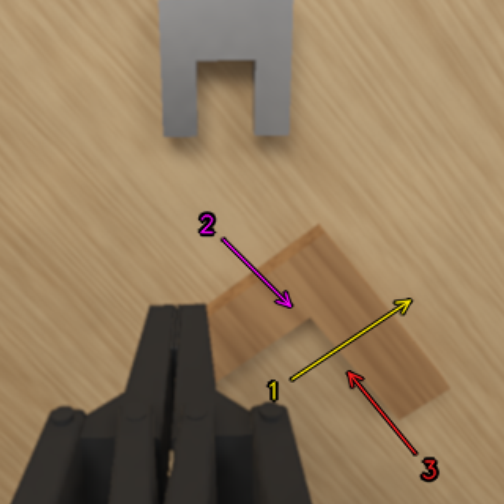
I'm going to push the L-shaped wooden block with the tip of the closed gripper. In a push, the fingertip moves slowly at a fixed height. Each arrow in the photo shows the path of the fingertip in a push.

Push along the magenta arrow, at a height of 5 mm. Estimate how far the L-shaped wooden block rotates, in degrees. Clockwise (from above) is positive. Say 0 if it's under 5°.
0
